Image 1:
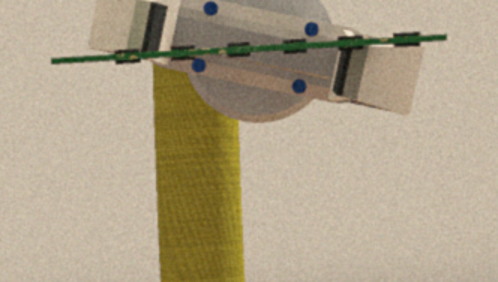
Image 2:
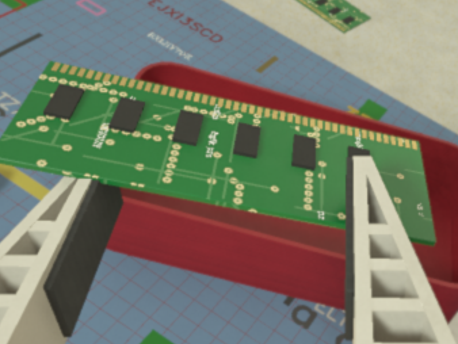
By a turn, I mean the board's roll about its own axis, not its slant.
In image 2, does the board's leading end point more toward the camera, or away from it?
Away
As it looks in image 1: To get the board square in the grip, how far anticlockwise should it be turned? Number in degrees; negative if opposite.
-15
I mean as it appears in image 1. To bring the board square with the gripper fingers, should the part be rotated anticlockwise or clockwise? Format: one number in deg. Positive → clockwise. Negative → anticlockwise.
15
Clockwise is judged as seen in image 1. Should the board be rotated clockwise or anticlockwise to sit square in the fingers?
Clockwise
